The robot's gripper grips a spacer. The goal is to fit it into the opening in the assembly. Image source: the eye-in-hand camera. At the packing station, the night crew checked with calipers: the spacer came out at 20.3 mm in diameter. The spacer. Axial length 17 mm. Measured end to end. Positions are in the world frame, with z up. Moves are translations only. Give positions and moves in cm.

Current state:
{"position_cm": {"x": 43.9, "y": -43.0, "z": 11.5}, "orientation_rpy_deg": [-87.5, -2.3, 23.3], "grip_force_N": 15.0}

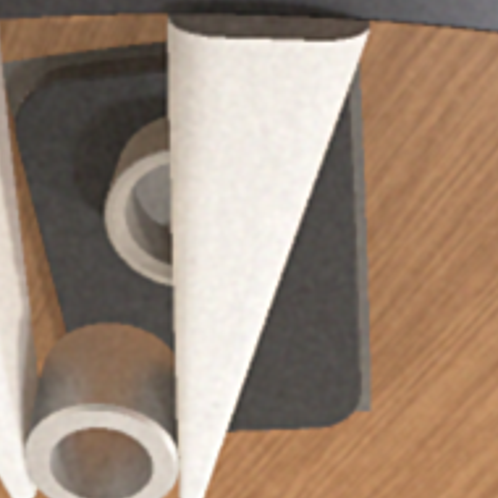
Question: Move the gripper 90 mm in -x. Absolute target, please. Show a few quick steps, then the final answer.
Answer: Now at {"x": 43.9, "y": -43.0, "z": 11.5}
Move by {"x": -9.0, "y": 0.0, "z": 0.0}
x: 43.9 - 9.0 = 34.9
y: -43.0 + 0.0 = -43.0
z: 11.5 + 0.0 = 11.5
So: {"x": 34.9, "y": -43.0, "z": 11.5}
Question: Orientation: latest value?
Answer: [-87.5, -2.3, 23.3]
